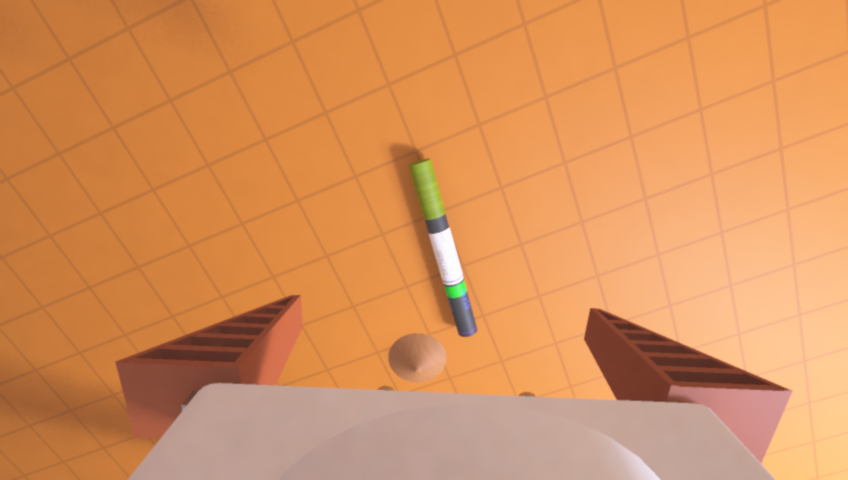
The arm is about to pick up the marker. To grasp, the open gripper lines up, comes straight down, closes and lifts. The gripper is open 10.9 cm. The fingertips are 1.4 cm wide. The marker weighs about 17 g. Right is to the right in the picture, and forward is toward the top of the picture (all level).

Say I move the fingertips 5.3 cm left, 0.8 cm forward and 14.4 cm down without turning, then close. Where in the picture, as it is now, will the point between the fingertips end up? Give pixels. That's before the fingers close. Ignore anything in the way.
[362, 205]

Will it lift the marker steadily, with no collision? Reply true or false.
false

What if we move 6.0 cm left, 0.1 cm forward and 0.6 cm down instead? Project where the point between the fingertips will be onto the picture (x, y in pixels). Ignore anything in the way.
[293, 307]

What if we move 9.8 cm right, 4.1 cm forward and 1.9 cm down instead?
[695, 200]

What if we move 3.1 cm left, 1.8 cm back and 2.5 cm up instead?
[355, 403]

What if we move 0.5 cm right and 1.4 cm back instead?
[457, 349]
